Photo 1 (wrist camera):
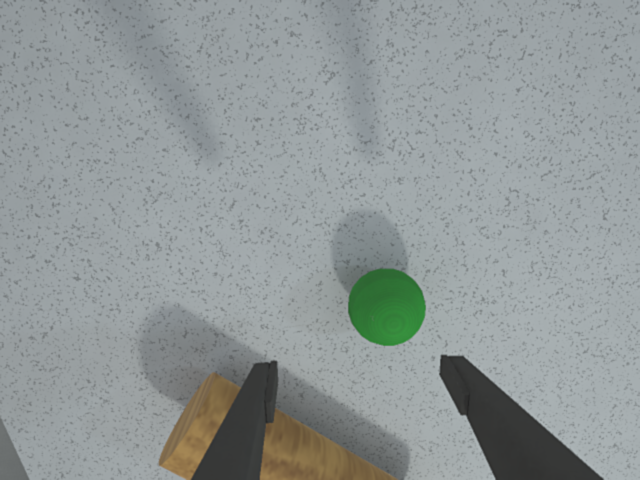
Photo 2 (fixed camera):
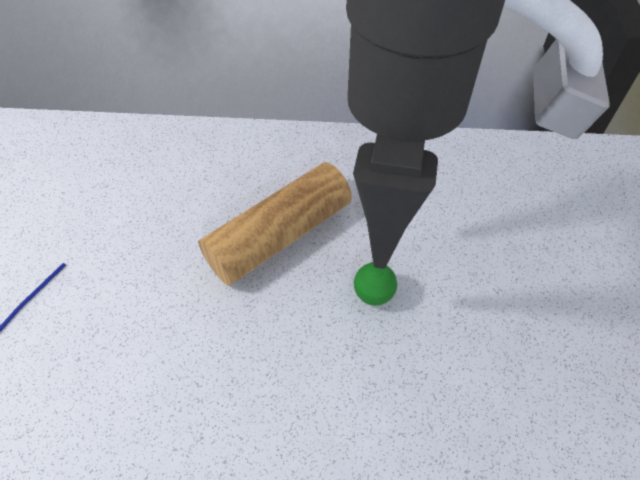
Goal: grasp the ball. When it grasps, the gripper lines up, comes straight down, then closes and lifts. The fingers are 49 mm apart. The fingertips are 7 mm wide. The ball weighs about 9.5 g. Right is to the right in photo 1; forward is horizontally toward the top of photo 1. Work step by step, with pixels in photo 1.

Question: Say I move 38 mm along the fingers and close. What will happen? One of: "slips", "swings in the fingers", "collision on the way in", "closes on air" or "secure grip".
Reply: Open fingertips: [285, 312] and [408, 308]
Their height above the table: 20 mm
Way in: a finger hits the ball at [415, 317].
Answer: collision on the way in
